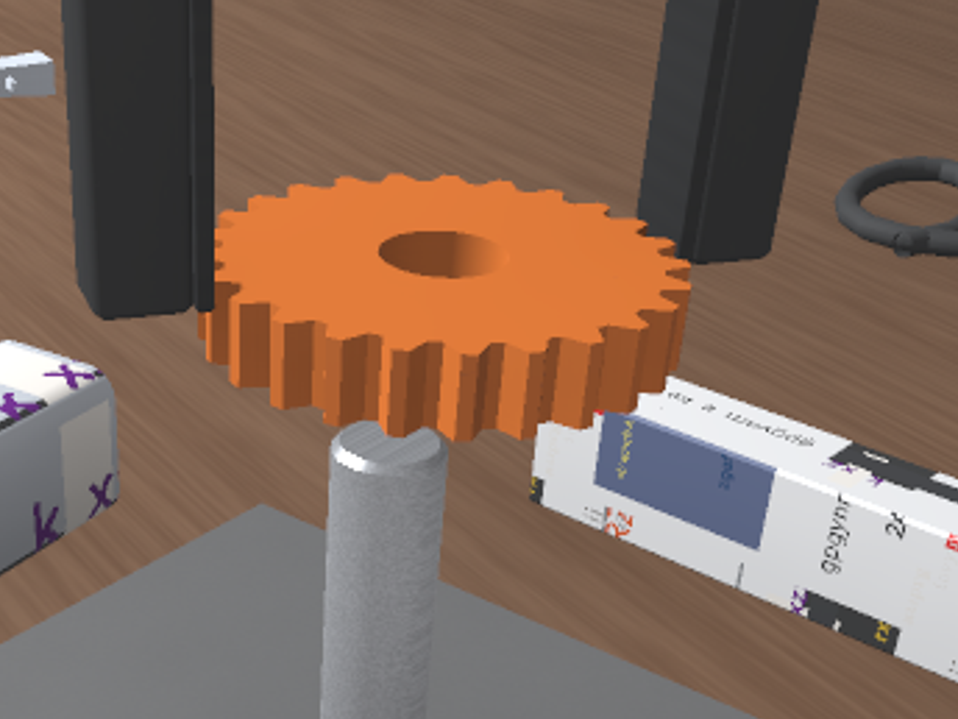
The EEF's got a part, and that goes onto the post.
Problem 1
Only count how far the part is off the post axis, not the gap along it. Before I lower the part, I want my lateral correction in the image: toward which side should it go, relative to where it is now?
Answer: The left.
